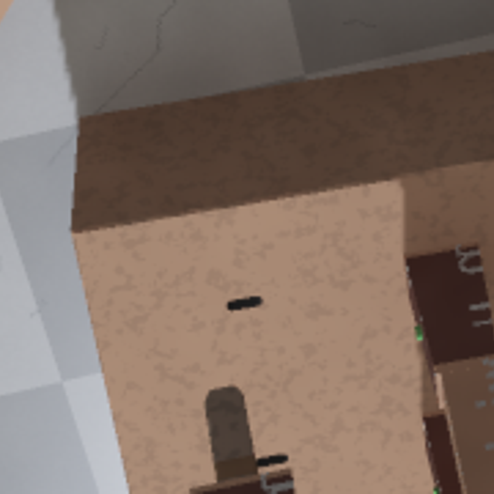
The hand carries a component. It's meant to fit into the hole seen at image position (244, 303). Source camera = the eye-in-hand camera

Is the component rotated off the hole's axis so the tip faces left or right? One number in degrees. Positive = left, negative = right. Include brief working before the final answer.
Tip at (222, 390)
10 mm back along its center line: (237, 477)
If it were straight, that would be at (226, 480)
The difference has a component of 11.2 px right
At about 11.47 px/mm, that's 11.2 / 11.47 = 1.0 mm
Its tail end leans asin(1.0 / 10) = 6° that way, so its tip points left
=> +6
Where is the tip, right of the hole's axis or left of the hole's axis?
Left
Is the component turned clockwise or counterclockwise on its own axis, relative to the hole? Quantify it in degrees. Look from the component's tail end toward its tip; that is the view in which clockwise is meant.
Clockwise, 5°
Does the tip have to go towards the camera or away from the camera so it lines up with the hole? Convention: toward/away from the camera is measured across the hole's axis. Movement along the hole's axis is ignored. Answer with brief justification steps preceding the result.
Tip at (222, 390), hole at (244, 303)
Gap along the axis ≈ 29.6 mm
Pushed straight in, it lands at (212, 180)
Its miss has a component of 125.7 px towards the camera
Scale that way ≈ 6.9 px/mm
Offset = 125.7 / 6.9 = 18.2 mm
=> Away
